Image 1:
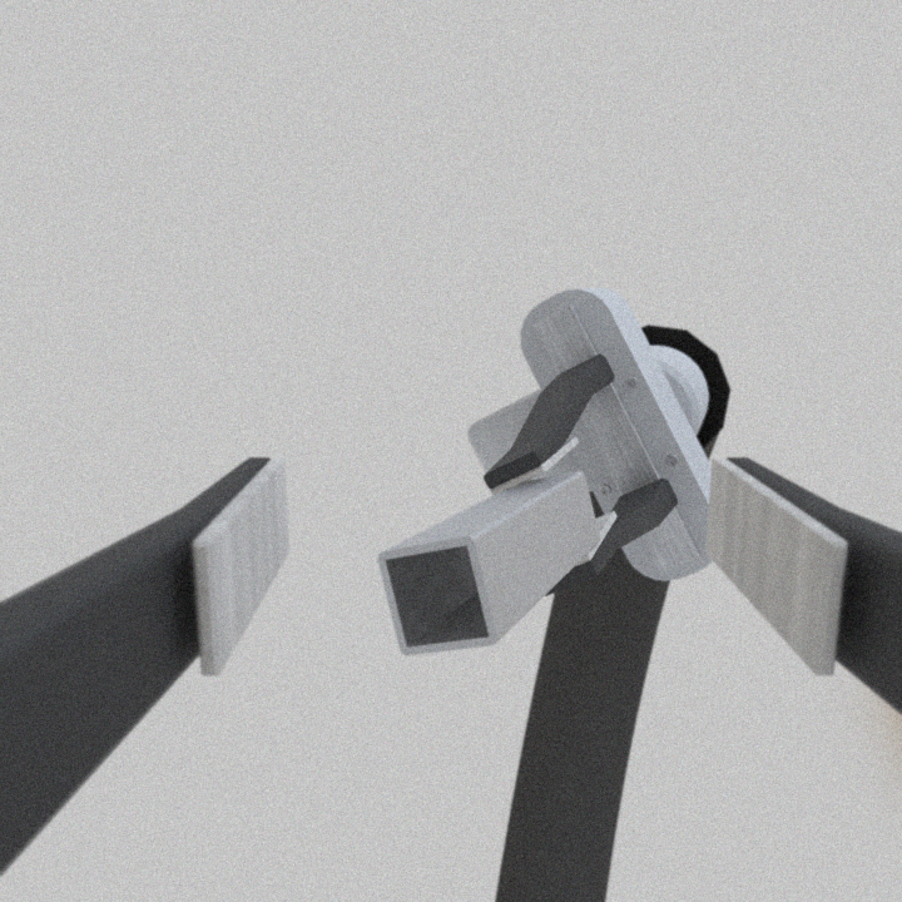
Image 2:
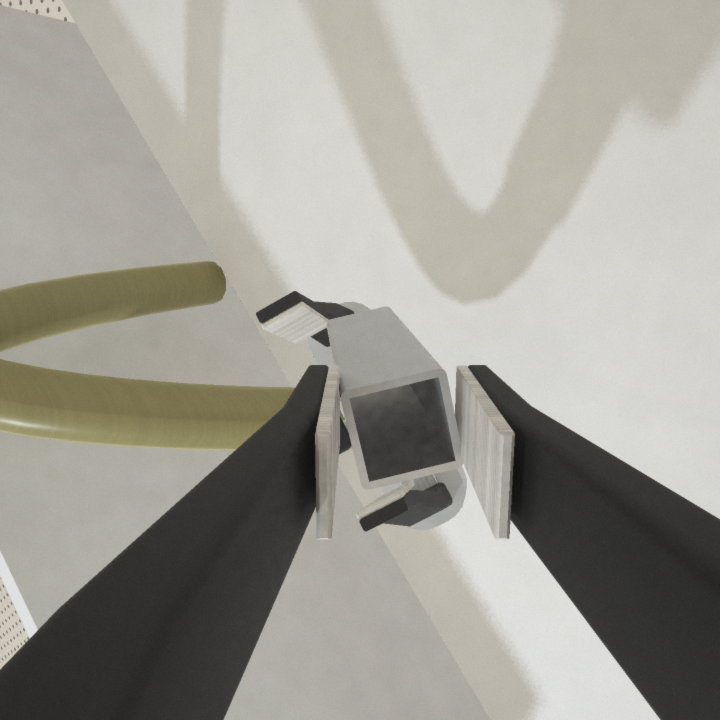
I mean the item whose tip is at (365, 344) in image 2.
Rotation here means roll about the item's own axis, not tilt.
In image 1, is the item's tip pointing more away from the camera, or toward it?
Toward
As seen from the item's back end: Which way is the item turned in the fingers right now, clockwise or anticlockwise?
Anticlockwise
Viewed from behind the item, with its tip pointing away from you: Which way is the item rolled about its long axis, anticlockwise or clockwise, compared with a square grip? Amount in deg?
Anticlockwise, 12.7 deg
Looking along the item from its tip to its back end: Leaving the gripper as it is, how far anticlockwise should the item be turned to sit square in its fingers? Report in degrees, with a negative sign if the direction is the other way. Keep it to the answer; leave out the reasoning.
+12.7
